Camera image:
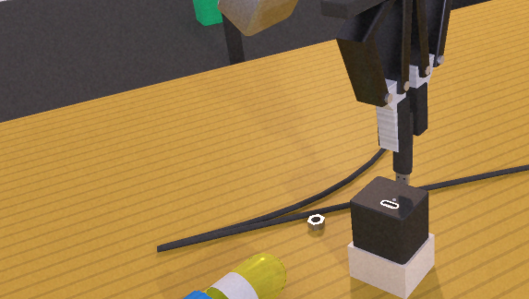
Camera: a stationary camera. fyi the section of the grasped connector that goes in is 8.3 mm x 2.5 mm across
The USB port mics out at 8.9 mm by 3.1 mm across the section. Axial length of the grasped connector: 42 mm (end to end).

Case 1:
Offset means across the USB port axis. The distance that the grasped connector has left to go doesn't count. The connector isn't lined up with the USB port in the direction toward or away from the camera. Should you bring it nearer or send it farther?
Nearer

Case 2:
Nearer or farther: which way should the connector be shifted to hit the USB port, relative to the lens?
Nearer

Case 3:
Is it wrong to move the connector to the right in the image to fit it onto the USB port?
Yes
